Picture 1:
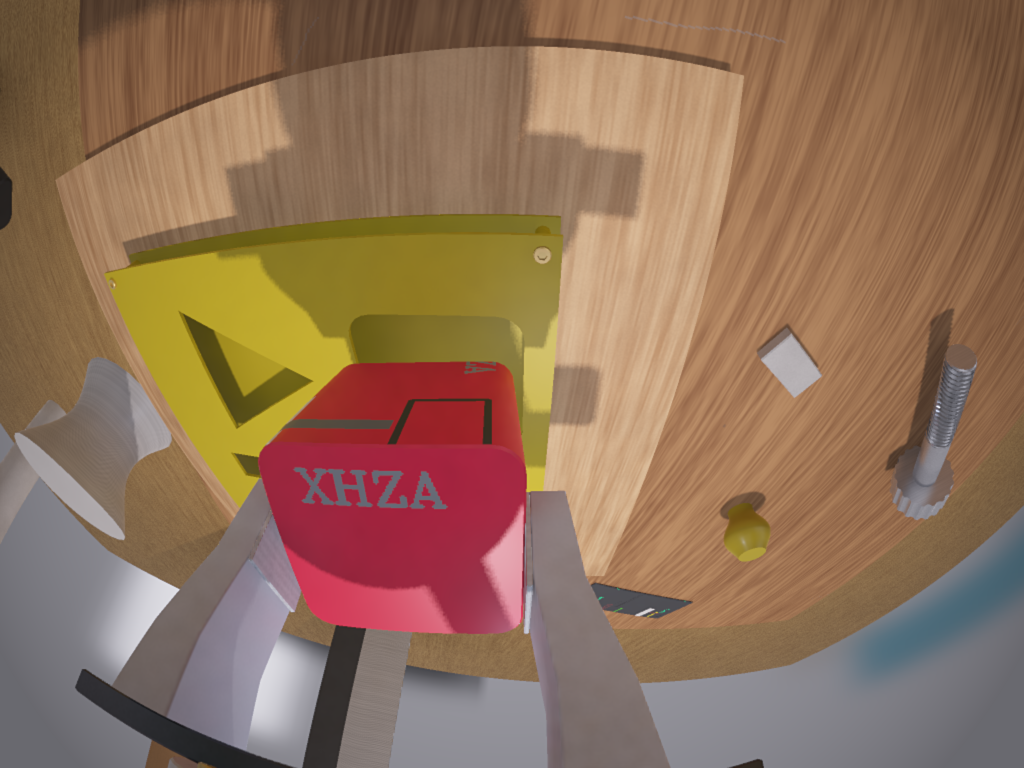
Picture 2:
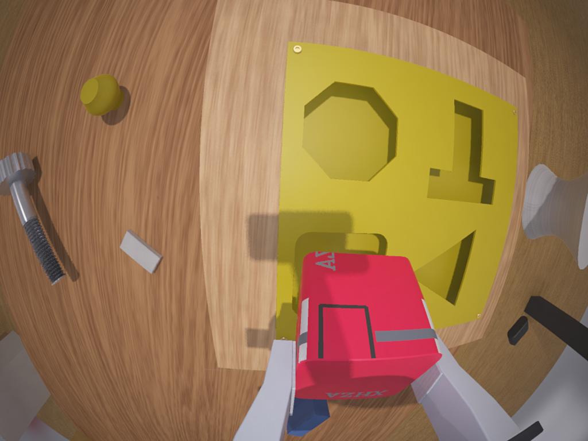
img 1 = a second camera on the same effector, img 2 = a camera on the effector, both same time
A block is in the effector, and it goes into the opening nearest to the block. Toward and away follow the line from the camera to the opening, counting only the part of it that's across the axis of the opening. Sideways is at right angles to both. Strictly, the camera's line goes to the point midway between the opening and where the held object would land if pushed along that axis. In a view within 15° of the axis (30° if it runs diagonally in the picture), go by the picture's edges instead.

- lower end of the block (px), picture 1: (427, 444)
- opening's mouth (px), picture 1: (439, 387)
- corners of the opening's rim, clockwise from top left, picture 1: (343, 314), (524, 317), (521, 447), (378, 438)
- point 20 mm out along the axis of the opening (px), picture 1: (427, 428)
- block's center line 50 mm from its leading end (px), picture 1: (398, 548)
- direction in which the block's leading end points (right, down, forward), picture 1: [-0.04, -0.34, 0.94]
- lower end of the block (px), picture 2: (350, 290)
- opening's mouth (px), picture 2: (340, 277)
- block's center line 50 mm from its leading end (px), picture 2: (359, 378)
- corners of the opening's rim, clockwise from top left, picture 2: (295, 231), (389, 233), (374, 312), (291, 316)
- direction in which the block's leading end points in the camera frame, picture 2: [0.06, -0.56, 0.83]
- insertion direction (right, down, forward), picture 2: [-0.07, -0.24, 0.97]
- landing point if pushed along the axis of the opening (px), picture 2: (340, 272)
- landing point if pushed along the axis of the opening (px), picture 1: (441, 395)

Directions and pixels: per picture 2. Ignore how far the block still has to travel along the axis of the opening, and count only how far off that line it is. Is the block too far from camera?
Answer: No

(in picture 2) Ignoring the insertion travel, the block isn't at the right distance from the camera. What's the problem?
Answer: It's too close to the camera.

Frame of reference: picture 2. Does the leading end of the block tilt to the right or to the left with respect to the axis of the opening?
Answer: right

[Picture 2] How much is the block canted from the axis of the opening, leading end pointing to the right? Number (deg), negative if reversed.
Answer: 16.2

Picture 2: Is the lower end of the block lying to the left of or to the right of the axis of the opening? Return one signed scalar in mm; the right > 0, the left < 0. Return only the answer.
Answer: 2

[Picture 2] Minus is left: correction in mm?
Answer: -2 mm

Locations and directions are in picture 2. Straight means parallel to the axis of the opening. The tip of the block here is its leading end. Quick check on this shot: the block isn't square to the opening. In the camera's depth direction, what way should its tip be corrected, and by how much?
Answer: Away from the camera, 14.7°

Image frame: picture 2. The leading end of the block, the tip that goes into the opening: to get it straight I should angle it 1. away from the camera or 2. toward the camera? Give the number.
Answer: 1

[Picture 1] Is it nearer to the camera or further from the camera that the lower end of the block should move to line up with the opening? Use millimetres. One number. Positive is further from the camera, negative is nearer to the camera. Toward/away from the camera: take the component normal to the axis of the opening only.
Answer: -3
